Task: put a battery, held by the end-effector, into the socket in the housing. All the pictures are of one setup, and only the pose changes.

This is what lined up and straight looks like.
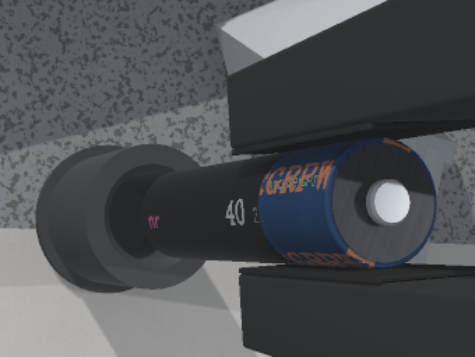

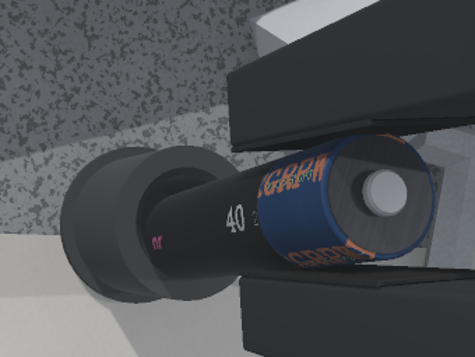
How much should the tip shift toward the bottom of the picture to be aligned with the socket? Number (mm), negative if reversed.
-2.3
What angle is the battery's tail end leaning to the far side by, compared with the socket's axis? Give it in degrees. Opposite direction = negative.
0
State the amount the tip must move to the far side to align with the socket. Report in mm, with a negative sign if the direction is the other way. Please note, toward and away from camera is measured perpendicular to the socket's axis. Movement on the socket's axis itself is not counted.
1.0
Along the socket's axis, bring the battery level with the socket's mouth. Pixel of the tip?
[182, 237]

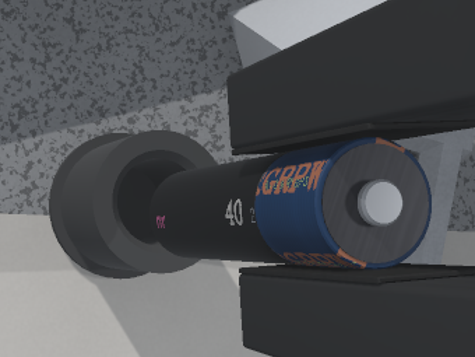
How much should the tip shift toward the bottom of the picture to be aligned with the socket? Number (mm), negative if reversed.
-2.6
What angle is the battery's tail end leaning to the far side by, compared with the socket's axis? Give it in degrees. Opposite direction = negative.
0
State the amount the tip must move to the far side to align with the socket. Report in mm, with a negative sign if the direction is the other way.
0.3
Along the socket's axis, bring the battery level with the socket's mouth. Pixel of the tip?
[161, 216]

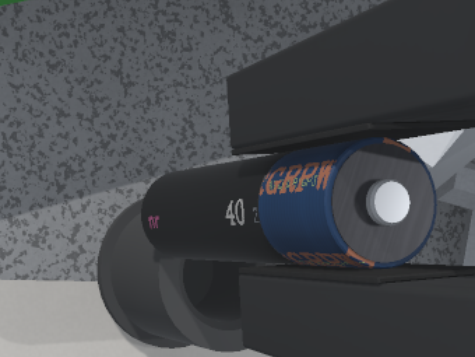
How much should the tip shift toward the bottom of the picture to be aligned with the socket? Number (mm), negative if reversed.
9.8
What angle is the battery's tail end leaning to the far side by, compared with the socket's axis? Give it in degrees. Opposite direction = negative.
0
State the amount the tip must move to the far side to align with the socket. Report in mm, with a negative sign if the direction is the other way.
9.3
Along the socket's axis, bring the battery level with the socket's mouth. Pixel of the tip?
[179, 214]

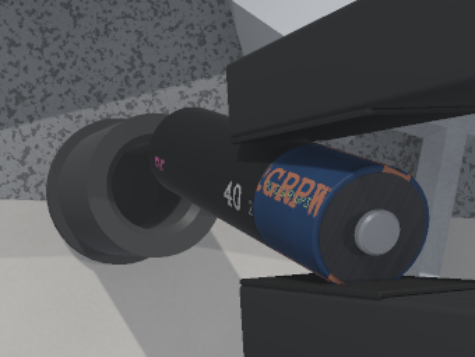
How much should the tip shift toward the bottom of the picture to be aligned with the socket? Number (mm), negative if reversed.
4.7
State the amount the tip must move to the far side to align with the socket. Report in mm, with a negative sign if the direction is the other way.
-1.9
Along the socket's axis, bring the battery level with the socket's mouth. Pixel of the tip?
[161, 157]

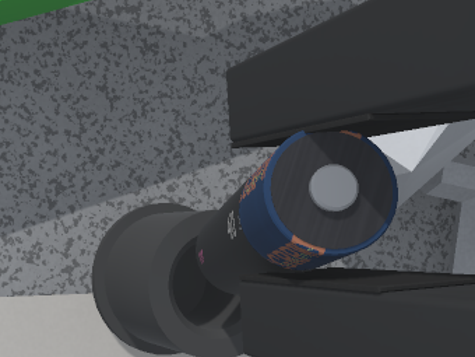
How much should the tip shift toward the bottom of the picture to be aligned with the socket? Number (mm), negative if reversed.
5.8
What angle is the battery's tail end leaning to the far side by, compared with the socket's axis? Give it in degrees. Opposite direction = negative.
-18
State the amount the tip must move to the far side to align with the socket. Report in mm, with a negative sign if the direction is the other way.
-0.2
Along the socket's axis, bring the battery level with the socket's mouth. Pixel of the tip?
[221, 250]
